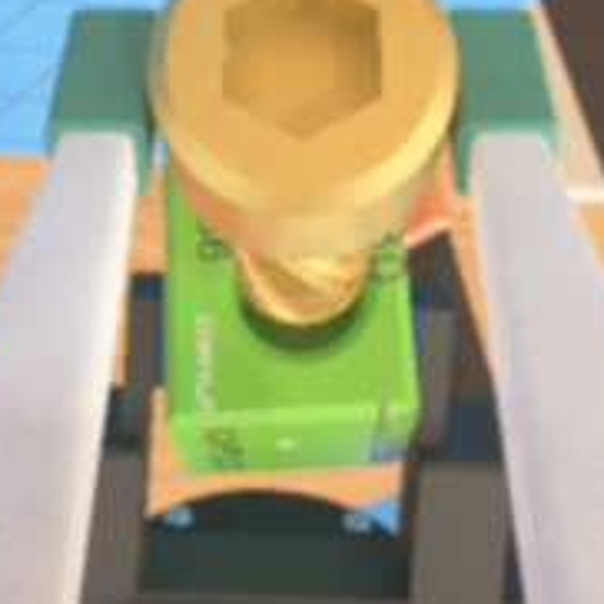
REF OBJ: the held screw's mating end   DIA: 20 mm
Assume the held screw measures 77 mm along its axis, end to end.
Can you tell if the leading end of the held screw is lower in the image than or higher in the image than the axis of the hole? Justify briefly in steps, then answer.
Tip at (300, 253), hole at (299, 278)
Gap along the axis ≈ 27.3 mm
Pushed straight in, it lands at (300, 296)
Its miss has a component of 18.1 px down in the image
Scale that way ≈ 6.55 px/mm
Offset = 18.1 / 6.55 = 2.8 mm
So: lower
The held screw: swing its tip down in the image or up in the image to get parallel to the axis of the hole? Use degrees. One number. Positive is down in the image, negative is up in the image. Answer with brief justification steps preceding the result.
Tip at (300, 253)
50 mm back along its center line: (301, 140)
If it were straight, that would be at (301, 142)
The difference has a component of 2.1 px up in the image
At about 8.64 px/mm, that's 2.1 / 8.64 = 0.2 mm
Its rear end leans asin(0.2 / 50) = 0° that way
So: 0
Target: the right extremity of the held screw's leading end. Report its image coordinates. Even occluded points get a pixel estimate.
(364, 253)
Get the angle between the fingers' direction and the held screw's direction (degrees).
60
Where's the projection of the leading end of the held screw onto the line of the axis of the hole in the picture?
(300, 233)
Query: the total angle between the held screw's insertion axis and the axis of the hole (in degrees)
0
